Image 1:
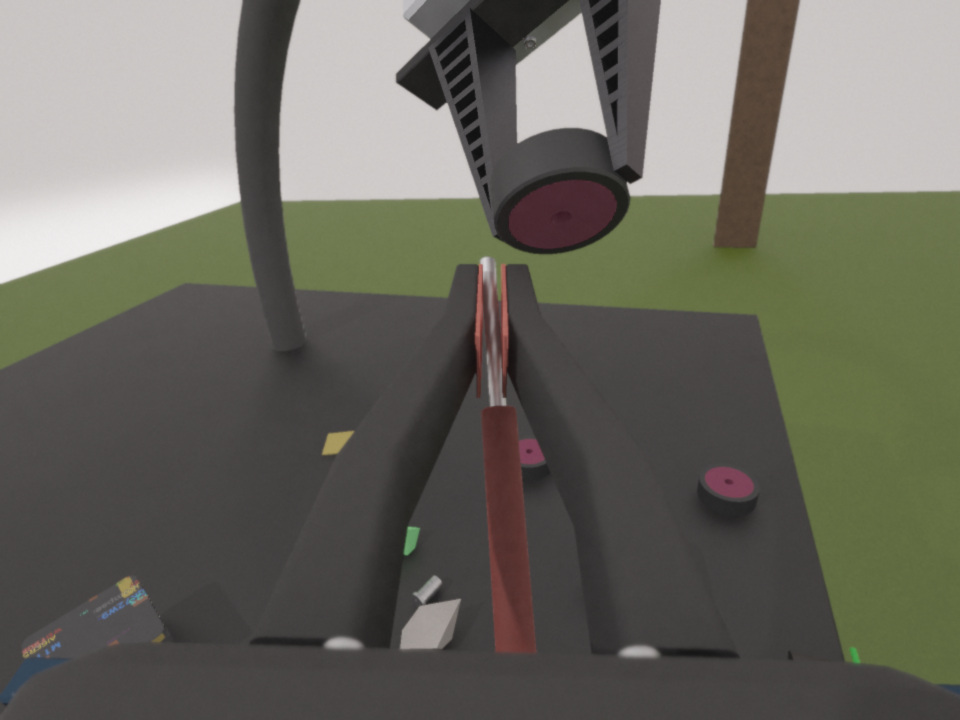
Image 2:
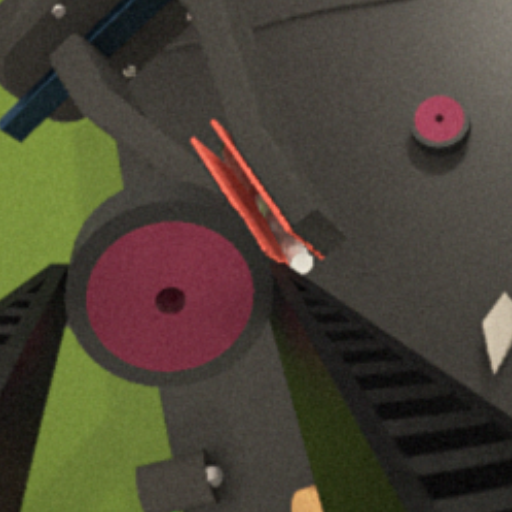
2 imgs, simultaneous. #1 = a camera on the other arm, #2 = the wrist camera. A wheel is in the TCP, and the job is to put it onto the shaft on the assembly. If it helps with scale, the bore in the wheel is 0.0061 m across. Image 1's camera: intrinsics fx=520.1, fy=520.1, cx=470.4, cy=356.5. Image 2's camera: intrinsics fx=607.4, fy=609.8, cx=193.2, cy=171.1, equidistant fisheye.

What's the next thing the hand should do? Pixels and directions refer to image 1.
Swing the wheel's back end 2.2° right and 3.5° closer to the camera, pivoting on its leading end. Shift the wheel 24 mm left and 18 mm farther from the camera. Then push it straight on.
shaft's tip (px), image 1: (487, 260)
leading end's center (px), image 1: (561, 217)
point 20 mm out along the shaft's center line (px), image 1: (484, 209)
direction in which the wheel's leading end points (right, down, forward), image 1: [0.08, 0.92, -0.38]
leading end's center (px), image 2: (164, 269)
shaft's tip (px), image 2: (302, 263)
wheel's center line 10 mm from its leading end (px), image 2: (168, 290)
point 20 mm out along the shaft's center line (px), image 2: (325, 302)
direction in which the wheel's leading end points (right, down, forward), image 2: [-0.12, -0.26, 0.96]
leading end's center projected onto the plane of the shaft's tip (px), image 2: (164, 267)
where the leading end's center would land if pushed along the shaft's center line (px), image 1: (562, 222)
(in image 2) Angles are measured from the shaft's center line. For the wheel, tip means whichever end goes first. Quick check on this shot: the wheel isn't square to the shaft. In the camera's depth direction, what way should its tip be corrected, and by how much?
Away from the camera, 2.6°
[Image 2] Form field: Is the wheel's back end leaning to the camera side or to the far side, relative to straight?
The back end leans 2.6° to the far side.
